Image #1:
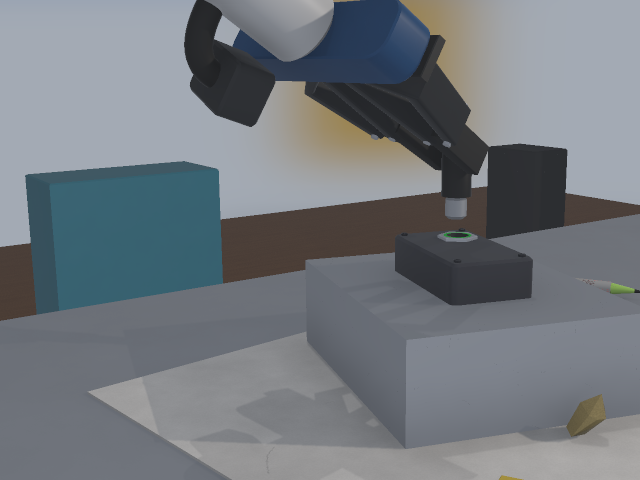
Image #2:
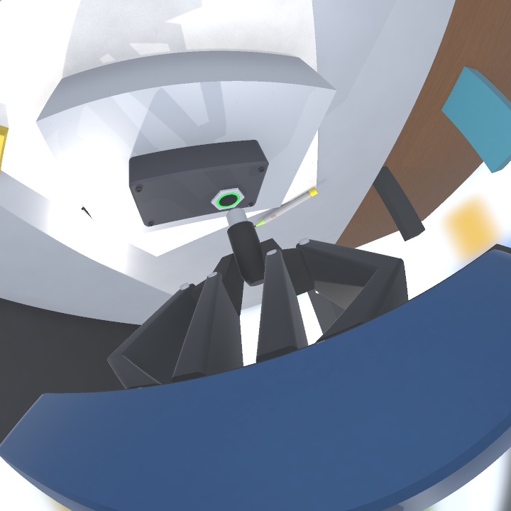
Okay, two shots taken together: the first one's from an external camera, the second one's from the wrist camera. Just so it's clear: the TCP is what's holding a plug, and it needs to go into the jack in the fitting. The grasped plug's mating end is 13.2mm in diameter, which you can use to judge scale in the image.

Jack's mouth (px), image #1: (457, 235)
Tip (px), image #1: (455, 218)
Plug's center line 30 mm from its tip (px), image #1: (456, 169)
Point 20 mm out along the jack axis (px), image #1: (458, 203)
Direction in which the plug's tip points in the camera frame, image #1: [0.01, 0.98, 0.21]
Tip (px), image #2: (234, 211)
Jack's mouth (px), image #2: (228, 200)
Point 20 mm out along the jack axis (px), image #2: (236, 224)
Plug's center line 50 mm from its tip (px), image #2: (257, 279)
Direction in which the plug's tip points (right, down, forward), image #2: [-0.31, -0.89, 0.34]
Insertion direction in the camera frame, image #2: [-0.31, -0.89, 0.34]
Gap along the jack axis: 10.4 mm
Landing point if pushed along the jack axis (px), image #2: (230, 199)
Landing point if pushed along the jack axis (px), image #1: (455, 234)
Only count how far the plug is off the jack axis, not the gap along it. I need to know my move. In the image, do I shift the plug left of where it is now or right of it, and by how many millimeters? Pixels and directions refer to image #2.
Left of it, 1.6 mm
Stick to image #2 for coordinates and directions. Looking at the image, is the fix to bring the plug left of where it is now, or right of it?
The fix is to bring it left.
